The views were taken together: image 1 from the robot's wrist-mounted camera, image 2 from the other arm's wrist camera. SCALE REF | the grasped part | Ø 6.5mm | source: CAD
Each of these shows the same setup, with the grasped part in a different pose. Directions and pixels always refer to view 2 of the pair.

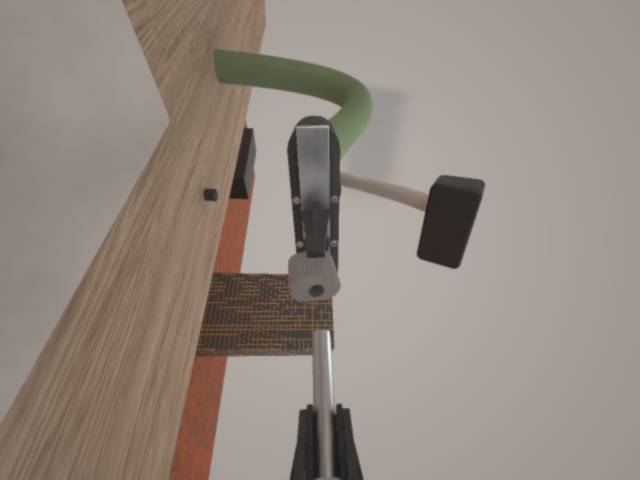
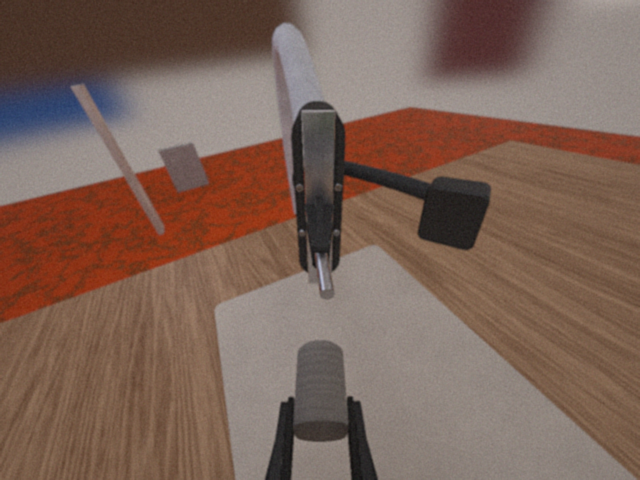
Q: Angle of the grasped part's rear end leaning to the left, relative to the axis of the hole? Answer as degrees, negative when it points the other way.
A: 5
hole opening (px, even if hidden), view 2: (320, 354)

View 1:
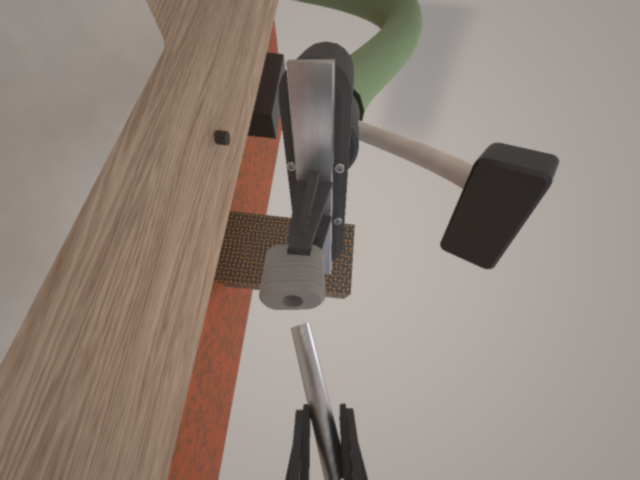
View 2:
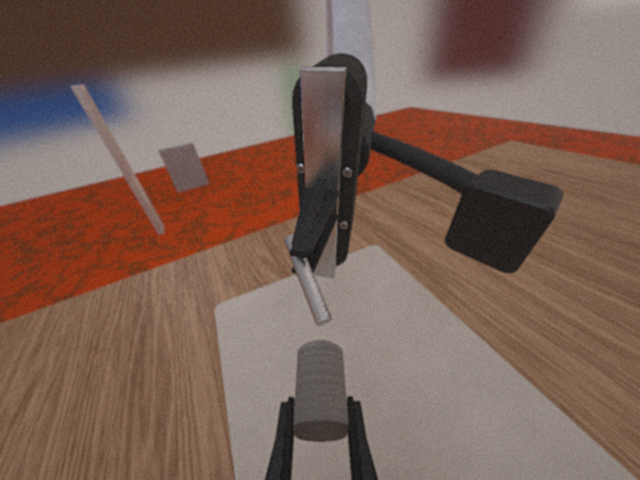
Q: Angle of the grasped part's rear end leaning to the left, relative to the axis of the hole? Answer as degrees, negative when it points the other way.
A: 21
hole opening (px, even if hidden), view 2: (320, 354)

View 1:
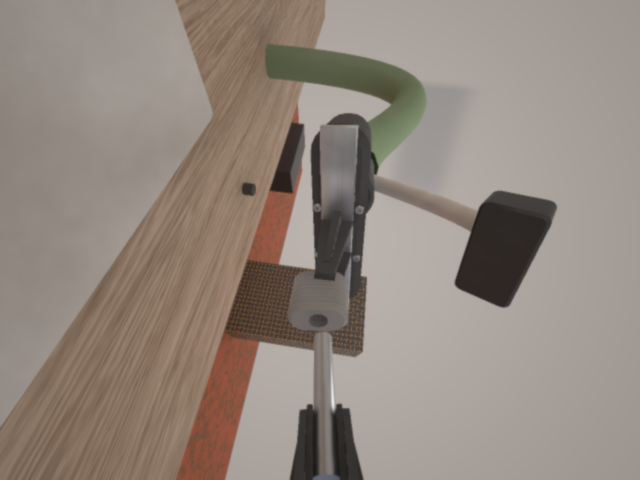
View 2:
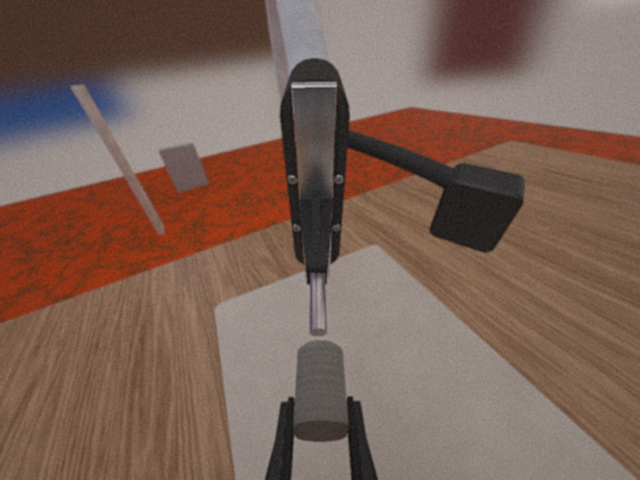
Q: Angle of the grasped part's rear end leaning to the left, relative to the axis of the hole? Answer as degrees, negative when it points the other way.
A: 0
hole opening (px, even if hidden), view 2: (320, 354)

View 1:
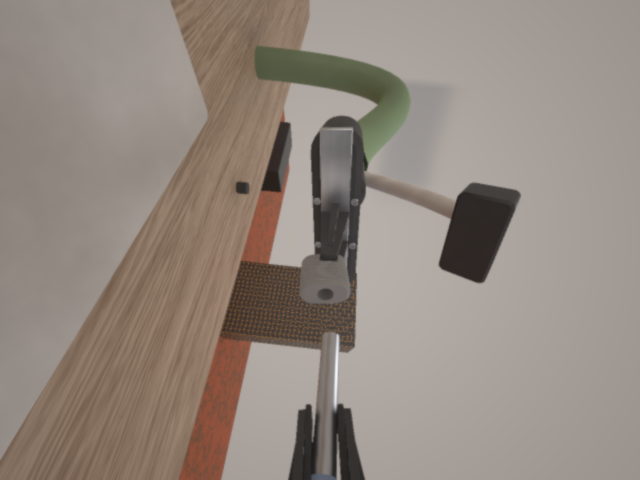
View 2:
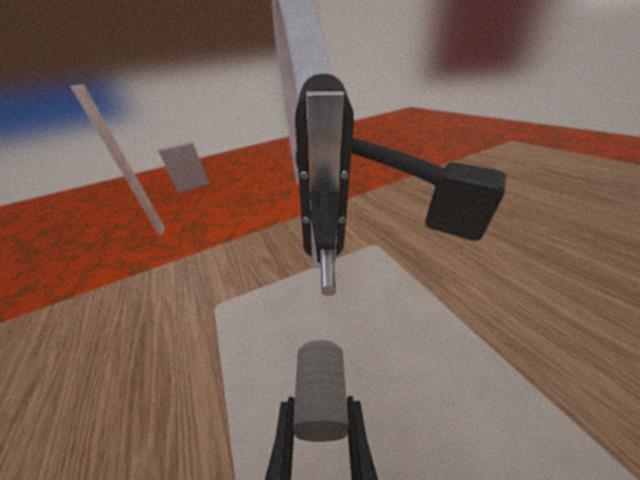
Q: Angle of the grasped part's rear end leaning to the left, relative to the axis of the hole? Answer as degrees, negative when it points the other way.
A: 0
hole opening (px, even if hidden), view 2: (320, 354)
